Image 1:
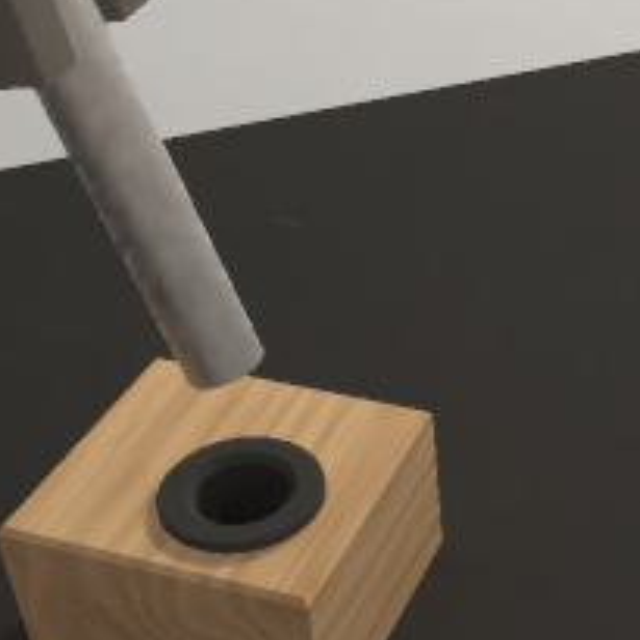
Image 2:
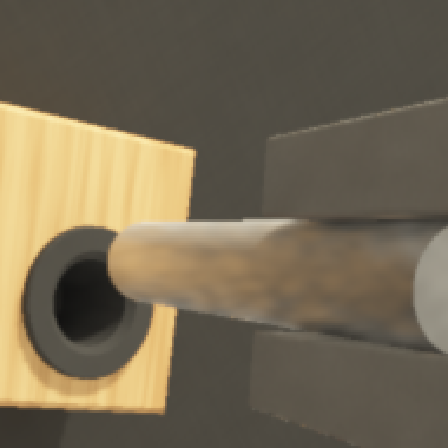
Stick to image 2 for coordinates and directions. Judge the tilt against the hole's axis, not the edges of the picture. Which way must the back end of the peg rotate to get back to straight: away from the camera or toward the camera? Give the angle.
Away from the camera, 16°
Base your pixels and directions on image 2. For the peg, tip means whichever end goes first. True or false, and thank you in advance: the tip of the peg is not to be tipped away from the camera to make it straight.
True
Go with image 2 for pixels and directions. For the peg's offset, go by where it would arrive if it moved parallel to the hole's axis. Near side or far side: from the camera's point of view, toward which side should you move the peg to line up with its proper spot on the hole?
Far side
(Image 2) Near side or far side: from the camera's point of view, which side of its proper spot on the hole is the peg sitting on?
Near side
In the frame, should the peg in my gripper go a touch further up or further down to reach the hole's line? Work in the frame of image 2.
down
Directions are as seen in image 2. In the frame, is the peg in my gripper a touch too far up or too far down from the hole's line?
up
